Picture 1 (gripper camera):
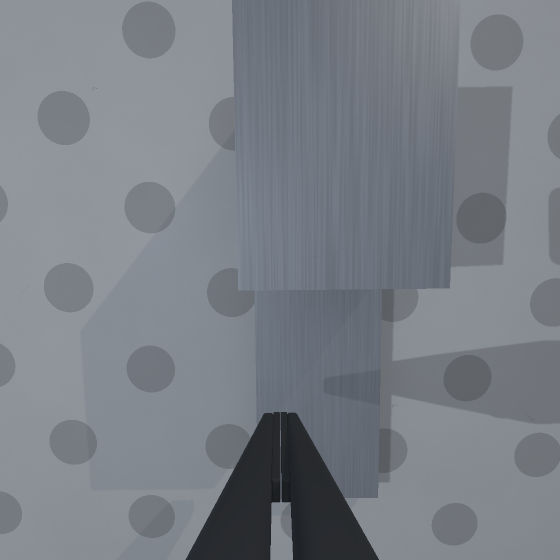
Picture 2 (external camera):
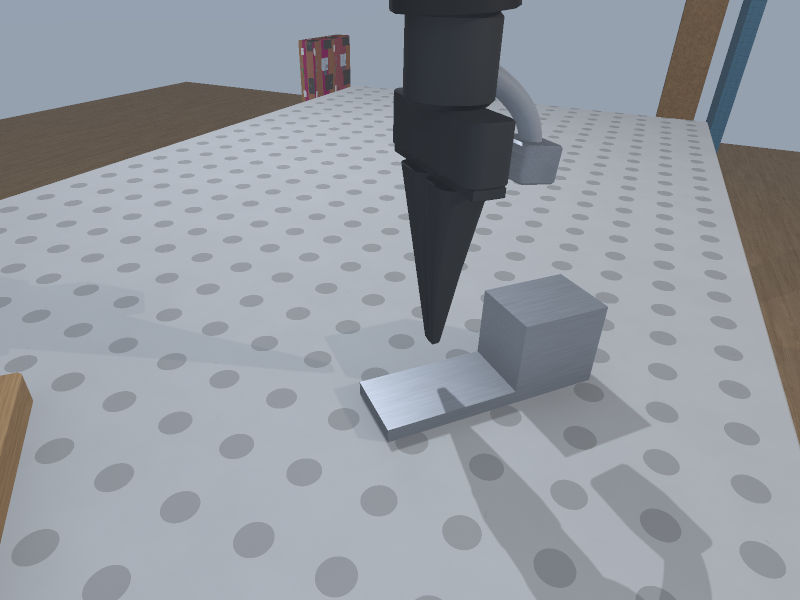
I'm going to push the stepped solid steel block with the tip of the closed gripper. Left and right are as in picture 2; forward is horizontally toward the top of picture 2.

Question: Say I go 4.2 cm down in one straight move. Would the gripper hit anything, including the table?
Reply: Yes.
